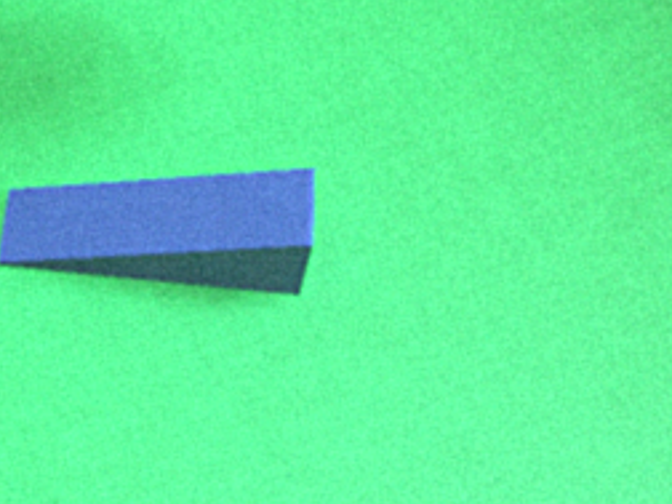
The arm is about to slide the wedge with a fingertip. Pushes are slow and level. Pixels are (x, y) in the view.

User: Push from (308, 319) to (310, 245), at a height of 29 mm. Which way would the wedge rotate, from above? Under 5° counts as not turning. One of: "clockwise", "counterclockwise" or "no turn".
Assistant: counterclockwise
